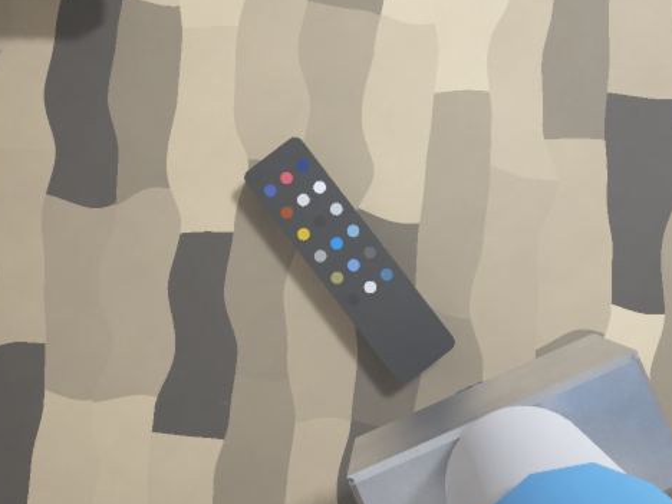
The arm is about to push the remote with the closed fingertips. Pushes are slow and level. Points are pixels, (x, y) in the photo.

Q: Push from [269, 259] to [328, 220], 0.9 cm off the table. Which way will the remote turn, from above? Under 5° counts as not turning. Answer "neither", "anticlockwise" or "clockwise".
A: clockwise

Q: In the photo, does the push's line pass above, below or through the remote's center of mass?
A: Above it

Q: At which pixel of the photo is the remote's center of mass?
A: [350, 259]

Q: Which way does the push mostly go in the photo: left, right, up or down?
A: right
